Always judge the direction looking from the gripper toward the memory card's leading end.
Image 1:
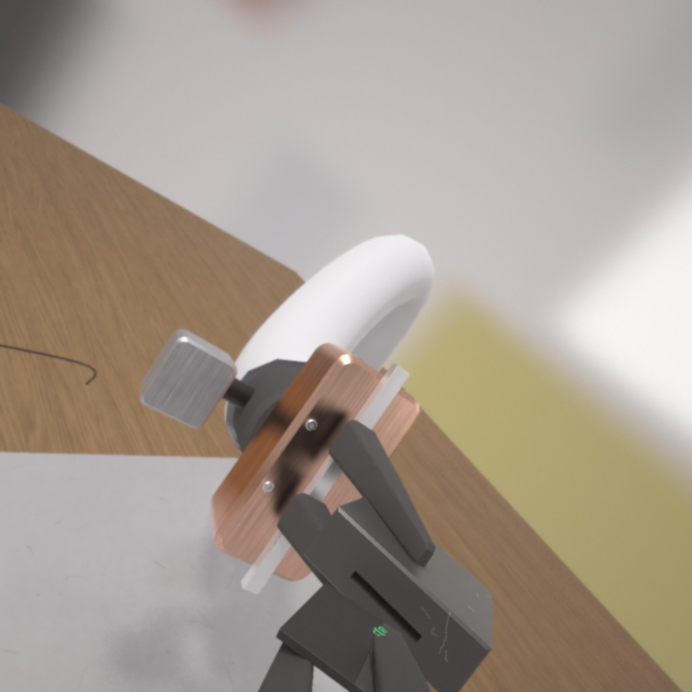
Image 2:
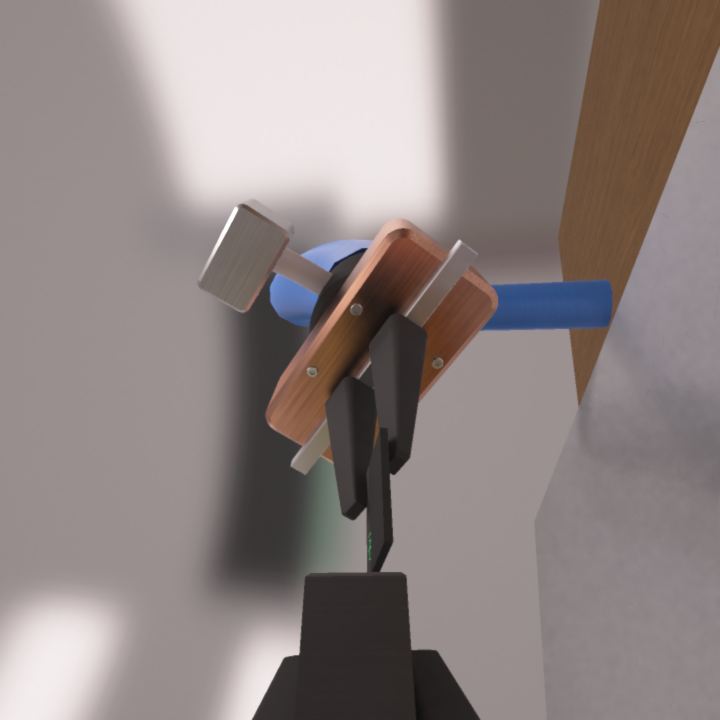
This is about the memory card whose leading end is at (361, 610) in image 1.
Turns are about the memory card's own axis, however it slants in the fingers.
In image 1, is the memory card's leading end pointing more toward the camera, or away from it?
Away
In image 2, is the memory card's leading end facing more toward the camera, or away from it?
Toward
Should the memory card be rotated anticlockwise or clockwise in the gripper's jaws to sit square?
Anticlockwise
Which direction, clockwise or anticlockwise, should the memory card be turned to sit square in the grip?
Anticlockwise
